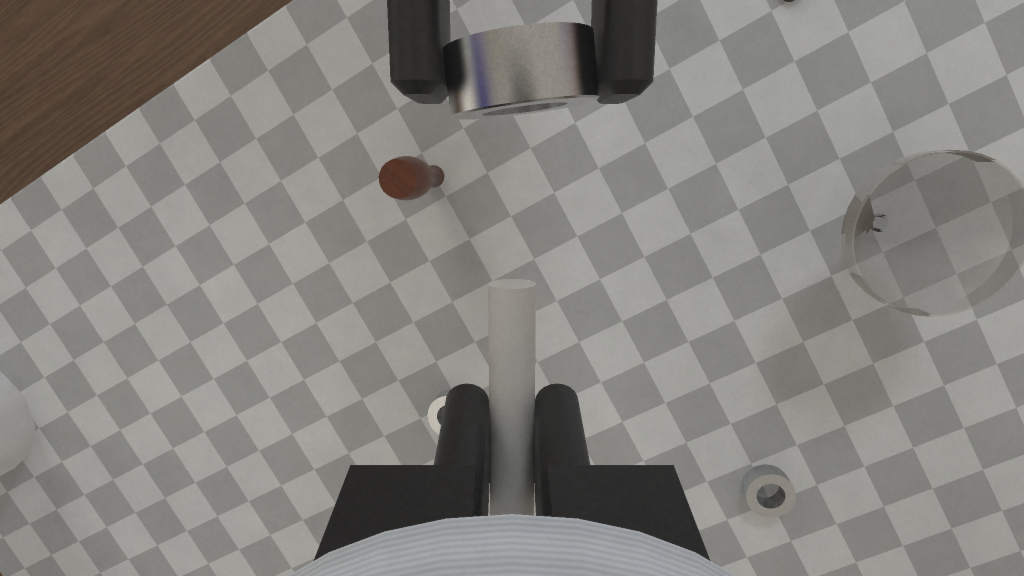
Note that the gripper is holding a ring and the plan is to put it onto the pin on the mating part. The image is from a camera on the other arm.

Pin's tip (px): [511, 283]
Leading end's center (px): [524, 109]
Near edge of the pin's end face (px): [511, 289]
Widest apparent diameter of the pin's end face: 48 px
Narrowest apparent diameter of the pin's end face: 10 px
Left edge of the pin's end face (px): [488, 283]
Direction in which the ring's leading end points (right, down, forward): [0.12, 0.97, 0.21]
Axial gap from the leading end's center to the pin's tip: 29.3 mm
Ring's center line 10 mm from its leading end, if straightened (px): [525, 45]
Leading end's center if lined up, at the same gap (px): [511, 108]
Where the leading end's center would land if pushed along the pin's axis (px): [524, 280]

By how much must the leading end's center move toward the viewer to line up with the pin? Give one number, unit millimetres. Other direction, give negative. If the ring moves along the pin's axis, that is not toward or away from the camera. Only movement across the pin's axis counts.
2.6

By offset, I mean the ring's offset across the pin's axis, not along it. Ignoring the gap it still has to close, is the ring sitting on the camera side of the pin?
No

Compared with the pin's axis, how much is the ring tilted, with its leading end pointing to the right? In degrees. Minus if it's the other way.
7.2

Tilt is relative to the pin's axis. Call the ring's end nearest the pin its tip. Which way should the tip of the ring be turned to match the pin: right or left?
Left

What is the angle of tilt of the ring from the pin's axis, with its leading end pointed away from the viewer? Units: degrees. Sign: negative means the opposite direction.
-0.3
